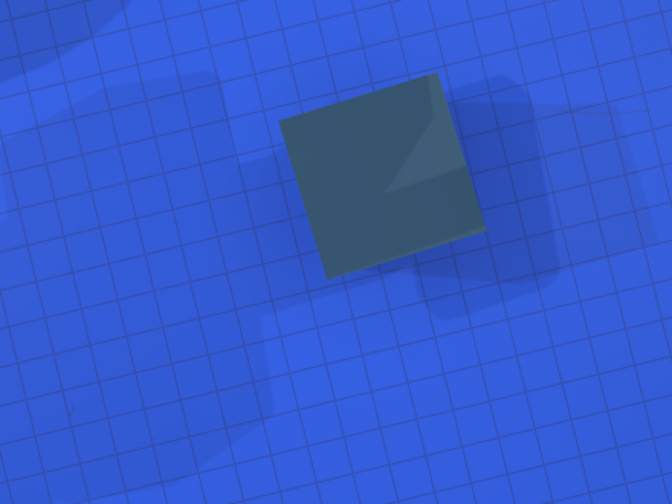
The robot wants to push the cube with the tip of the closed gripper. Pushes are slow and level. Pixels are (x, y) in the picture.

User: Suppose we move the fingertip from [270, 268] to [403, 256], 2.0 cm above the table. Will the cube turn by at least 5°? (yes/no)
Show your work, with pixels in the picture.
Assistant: In the picture, it goes mostly right.
The center of mass is at [379, 180].
The push's line passes below the center of mass.
Pushing right, below the center of mass, turns it counterclockwise.
Answer: yes
